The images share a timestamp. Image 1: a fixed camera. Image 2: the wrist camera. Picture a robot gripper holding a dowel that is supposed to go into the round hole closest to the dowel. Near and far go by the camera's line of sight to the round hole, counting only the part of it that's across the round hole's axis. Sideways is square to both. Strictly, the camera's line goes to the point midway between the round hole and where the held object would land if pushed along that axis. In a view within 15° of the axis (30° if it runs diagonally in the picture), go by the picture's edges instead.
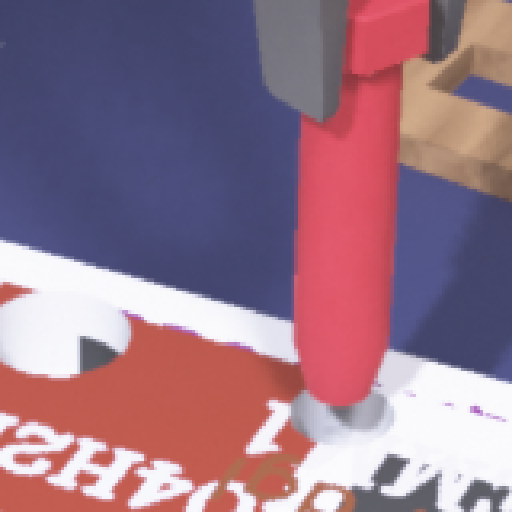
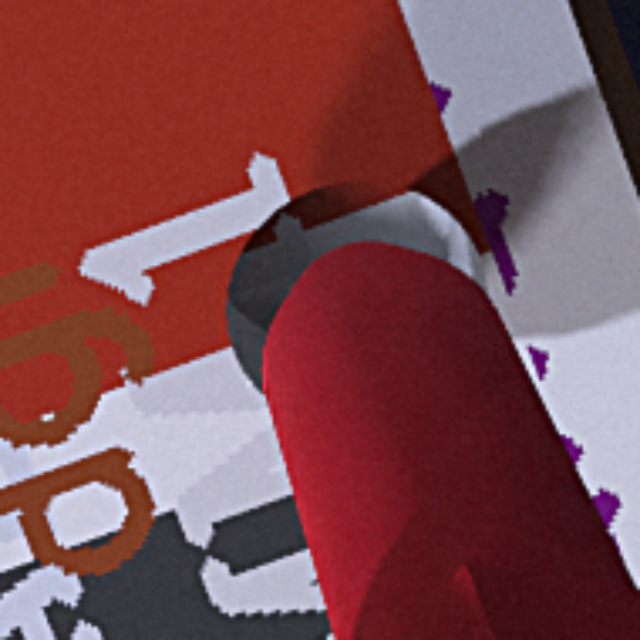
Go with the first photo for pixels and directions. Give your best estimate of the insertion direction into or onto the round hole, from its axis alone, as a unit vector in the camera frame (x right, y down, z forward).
[-0.05, 0.83, 0.56]
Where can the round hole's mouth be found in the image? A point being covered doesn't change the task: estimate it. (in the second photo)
[357, 307]
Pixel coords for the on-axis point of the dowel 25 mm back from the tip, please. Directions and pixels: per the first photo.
[346, 225]
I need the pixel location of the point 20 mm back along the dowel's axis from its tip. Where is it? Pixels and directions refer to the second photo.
[422, 460]
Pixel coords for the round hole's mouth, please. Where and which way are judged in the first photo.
[342, 414]
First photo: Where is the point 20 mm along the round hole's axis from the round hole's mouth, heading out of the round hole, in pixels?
[347, 287]
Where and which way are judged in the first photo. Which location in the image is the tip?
[339, 386]
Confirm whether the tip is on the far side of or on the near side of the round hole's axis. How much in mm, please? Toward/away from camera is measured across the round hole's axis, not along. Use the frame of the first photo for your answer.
far side, 1 mm
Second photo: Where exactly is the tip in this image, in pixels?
[367, 318]
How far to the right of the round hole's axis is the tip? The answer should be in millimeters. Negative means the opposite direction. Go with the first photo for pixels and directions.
-1
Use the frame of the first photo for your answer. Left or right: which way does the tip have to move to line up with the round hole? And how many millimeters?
right, 1 mm
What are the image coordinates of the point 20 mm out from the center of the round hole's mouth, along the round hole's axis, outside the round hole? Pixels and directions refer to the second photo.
[409, 444]
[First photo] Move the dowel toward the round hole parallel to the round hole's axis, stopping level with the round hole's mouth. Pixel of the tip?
[338, 411]
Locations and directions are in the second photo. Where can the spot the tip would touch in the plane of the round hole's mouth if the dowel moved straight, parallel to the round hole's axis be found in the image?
[357, 293]
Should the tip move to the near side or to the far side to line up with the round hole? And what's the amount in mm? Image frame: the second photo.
far side, 1 mm
